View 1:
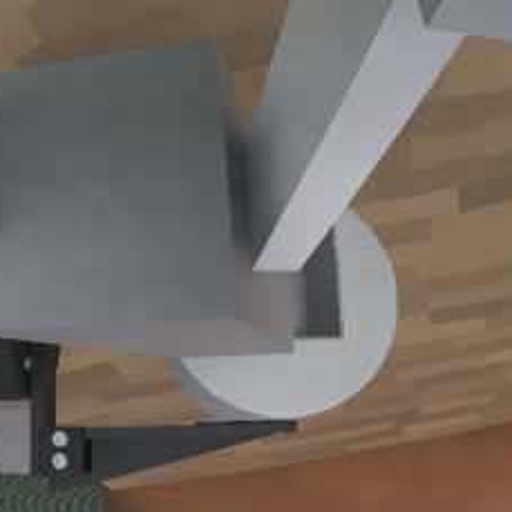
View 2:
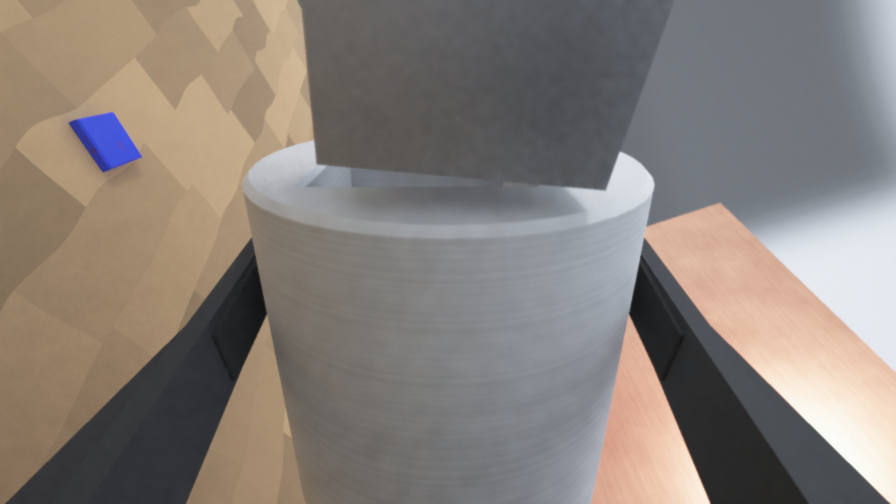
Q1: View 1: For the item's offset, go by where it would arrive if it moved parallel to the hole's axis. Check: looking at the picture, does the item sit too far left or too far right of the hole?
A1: Too far left
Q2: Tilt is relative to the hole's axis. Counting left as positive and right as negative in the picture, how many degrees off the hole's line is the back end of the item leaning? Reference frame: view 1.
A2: 14°
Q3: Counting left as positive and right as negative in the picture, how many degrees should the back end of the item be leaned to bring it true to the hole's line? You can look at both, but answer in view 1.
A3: -14°
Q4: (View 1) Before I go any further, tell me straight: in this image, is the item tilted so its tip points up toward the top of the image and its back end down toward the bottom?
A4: Yes
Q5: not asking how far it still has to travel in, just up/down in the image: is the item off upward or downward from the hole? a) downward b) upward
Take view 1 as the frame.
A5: a
